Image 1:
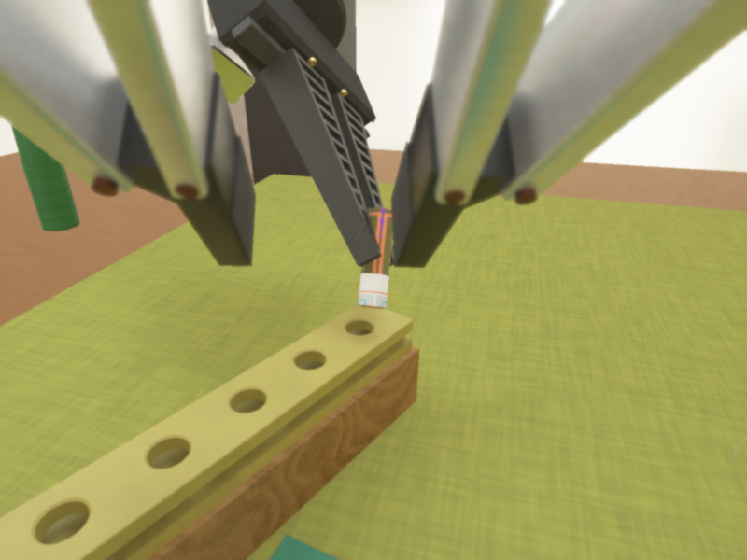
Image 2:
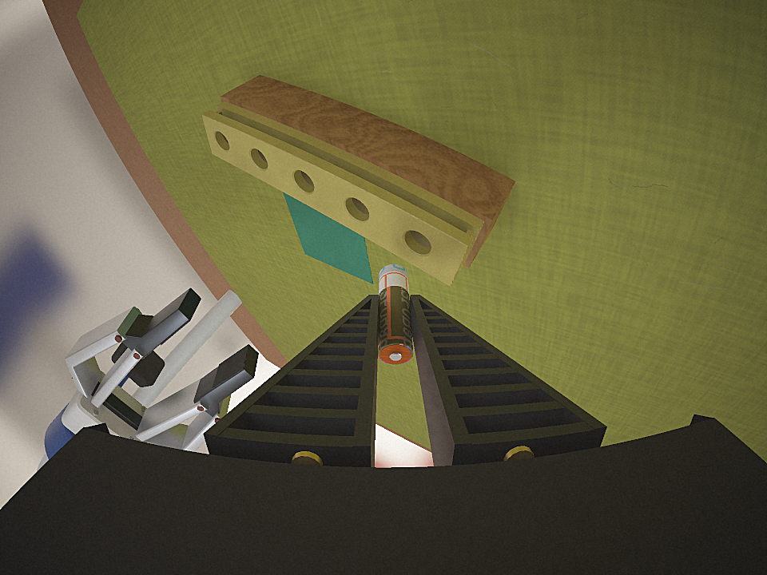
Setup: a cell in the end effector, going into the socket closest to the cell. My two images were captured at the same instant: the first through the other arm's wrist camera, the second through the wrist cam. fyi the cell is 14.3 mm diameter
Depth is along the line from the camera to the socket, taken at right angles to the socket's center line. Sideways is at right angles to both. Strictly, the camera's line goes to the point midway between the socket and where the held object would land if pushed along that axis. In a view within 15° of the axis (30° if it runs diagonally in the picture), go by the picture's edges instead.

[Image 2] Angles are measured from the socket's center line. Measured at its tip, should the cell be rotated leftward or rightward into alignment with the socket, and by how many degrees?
Rightward, 24.4°

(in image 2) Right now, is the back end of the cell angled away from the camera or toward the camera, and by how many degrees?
Toward the camera, 25.6 degrees

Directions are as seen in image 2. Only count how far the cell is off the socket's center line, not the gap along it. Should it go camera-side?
Yes.

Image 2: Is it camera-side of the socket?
No.
